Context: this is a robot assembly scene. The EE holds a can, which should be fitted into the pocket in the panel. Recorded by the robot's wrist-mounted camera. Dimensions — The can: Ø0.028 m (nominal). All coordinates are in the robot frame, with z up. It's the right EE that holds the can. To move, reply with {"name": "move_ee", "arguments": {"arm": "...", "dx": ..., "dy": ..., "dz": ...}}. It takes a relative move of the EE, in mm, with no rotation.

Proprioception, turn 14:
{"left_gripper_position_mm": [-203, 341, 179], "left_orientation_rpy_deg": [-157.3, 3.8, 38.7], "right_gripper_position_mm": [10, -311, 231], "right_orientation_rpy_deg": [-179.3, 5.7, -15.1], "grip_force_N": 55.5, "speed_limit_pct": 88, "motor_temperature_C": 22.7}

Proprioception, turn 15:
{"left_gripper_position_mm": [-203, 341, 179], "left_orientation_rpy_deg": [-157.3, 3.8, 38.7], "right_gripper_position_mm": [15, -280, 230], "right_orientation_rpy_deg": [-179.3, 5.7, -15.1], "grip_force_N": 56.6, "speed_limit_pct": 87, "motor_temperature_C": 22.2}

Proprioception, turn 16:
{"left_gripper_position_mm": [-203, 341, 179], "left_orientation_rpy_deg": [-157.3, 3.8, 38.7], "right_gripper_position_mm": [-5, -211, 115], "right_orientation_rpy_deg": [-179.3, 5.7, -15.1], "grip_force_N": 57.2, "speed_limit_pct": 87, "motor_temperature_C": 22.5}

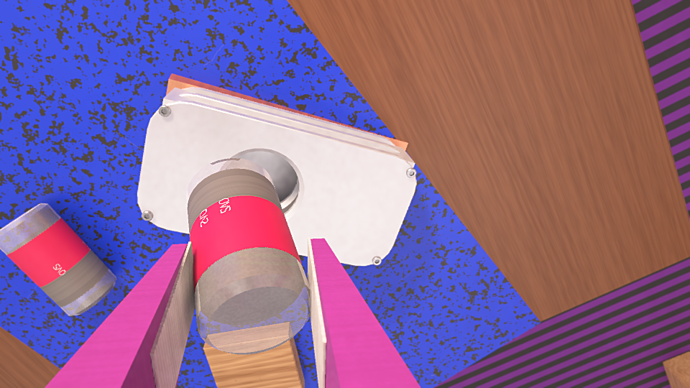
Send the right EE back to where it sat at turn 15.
{"name": "move_ee", "arguments": {"arm": "right", "dx": 20, "dy": -69, "dz": 115}}
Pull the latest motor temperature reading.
22.5 C
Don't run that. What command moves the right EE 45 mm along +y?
{"name": "move_ee", "arguments": {"arm": "right", "dx": 0, "dy": 45, "dz": 0}}
